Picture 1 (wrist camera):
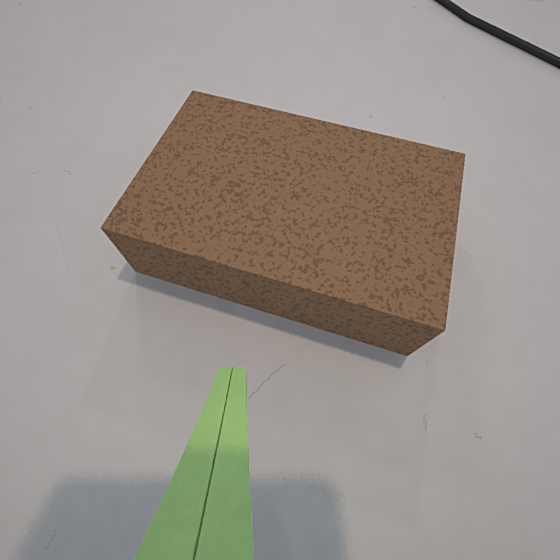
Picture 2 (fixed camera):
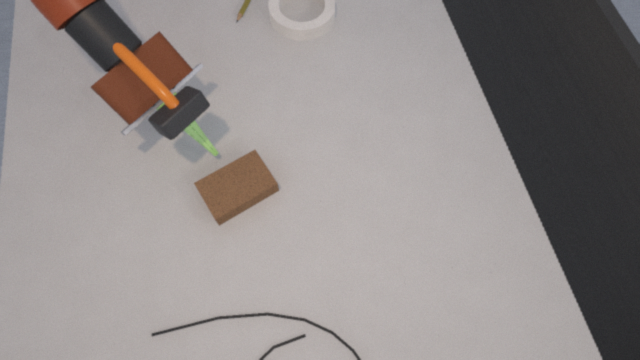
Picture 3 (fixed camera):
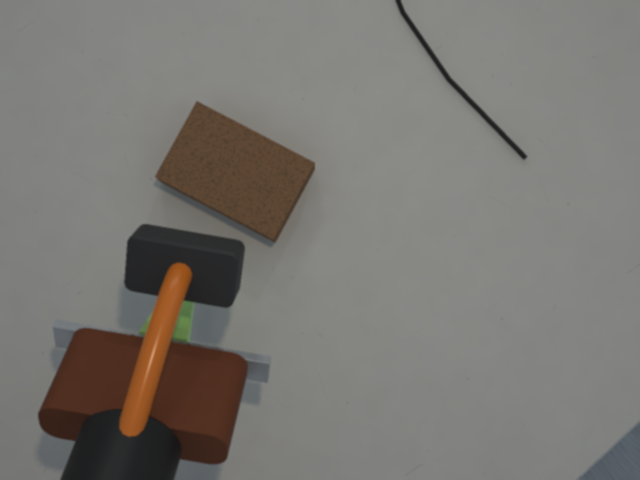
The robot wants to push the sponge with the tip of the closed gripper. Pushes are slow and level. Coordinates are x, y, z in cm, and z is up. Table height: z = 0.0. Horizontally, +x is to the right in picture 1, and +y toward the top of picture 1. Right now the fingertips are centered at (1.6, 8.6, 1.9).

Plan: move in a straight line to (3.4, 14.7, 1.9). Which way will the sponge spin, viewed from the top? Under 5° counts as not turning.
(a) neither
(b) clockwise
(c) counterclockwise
a
